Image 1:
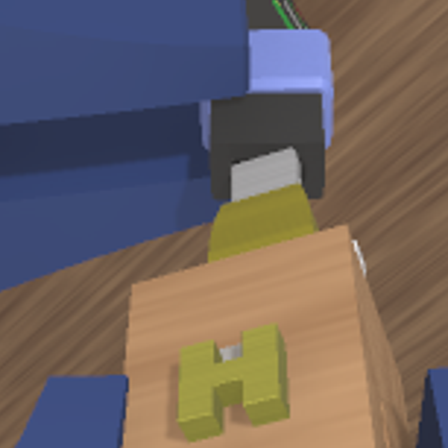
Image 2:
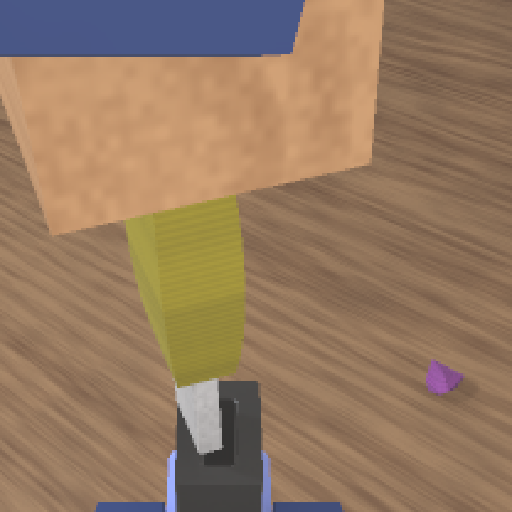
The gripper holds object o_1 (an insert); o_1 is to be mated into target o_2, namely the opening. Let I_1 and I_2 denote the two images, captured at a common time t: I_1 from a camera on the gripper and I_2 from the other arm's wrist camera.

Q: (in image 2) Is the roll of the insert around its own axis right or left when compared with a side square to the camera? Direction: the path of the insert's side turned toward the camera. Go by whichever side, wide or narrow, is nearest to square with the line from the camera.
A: Right
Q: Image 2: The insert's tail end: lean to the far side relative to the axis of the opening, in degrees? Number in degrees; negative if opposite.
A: +1
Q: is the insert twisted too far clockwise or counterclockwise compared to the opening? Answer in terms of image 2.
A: counterclockwise
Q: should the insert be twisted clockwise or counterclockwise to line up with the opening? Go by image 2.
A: clockwise
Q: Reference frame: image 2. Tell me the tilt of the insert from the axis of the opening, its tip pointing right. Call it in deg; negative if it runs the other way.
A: +3
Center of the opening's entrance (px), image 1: (267, 171)
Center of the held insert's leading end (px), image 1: (265, 163)
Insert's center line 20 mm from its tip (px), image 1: (270, 268)
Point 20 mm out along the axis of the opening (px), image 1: (269, 282)
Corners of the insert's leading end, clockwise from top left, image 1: (232, 165), (292, 147), (298, 162), (238, 180)
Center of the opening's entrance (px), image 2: (219, 430)
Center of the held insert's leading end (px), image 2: (199, 425)
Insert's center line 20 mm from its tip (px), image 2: (181, 248)
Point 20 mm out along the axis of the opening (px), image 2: (218, 259)
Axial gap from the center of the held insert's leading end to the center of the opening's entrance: 1.0 mm
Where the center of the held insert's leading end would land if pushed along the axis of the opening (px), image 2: (199, 432)
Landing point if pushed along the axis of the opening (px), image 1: (265, 158)
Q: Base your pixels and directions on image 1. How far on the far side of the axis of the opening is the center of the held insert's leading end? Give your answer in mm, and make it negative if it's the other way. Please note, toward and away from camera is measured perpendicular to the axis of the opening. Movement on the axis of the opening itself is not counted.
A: -2.0
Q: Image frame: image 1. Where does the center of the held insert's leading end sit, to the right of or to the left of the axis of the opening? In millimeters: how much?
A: 0.2 mm left
